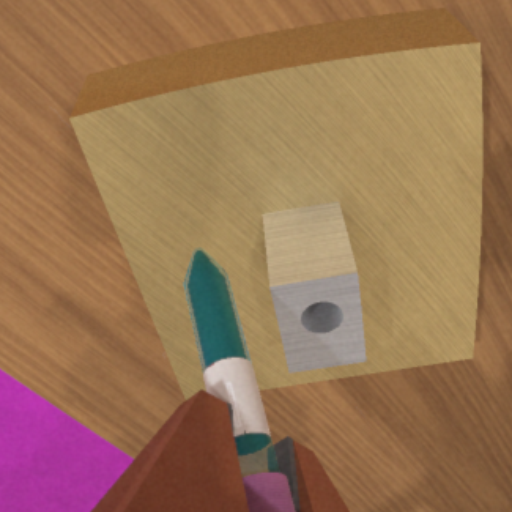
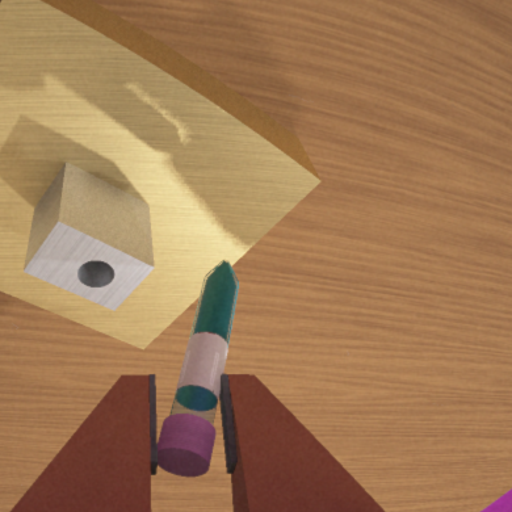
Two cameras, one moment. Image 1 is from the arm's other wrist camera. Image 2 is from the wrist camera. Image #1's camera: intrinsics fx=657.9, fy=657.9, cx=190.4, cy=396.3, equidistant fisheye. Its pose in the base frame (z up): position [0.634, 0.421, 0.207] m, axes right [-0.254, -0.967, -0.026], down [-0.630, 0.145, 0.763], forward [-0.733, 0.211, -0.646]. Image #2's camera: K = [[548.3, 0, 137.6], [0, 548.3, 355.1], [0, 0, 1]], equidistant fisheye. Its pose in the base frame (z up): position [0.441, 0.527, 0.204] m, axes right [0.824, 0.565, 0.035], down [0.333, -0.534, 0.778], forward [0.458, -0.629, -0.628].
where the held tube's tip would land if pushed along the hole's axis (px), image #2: (224, 259)
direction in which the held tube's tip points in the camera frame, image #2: [0.24, -0.75, 0.62]
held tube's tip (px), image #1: (198, 251)
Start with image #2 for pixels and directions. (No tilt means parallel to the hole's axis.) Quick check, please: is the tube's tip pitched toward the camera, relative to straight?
No
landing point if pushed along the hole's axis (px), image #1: (198, 247)
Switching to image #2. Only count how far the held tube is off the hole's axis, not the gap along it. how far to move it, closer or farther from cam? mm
farther, 1.1 mm
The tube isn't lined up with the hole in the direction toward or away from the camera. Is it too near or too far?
Too near
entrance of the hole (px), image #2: (96, 274)
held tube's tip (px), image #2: (225, 262)
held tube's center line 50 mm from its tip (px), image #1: (240, 422)
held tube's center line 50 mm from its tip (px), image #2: (199, 382)
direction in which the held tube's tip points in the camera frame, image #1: [-0.17, -0.86, 0.48]
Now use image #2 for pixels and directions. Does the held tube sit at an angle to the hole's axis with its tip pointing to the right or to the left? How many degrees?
right, 16 degrees
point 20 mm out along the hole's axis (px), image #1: (330, 369)
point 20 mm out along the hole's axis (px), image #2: (94, 318)
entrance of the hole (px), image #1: (322, 317)
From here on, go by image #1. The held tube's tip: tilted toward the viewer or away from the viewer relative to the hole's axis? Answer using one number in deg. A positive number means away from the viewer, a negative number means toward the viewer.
-13
